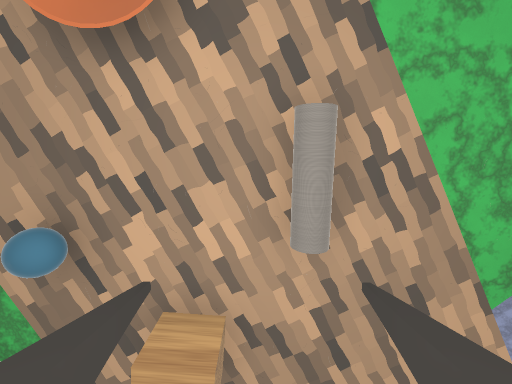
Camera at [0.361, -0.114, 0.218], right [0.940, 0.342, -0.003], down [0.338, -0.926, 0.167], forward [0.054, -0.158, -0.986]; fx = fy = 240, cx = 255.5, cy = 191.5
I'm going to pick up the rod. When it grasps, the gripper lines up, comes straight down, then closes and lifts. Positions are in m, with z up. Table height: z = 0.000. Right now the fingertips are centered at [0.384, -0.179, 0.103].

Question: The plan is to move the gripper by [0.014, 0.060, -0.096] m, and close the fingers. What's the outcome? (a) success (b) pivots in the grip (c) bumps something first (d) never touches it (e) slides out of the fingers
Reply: a

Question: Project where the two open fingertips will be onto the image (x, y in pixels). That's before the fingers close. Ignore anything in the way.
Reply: [232, 171] and [357, 171]
